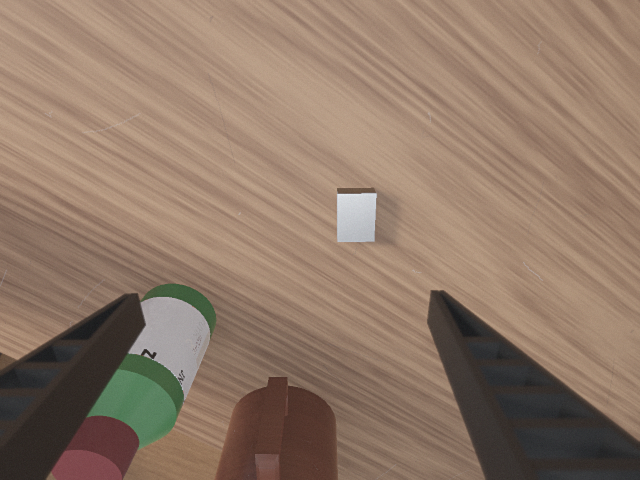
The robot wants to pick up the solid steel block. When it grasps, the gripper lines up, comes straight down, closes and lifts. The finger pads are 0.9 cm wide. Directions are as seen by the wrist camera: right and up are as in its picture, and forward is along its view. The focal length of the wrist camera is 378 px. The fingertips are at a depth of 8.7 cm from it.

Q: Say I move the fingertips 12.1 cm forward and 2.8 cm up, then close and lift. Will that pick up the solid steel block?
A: No.
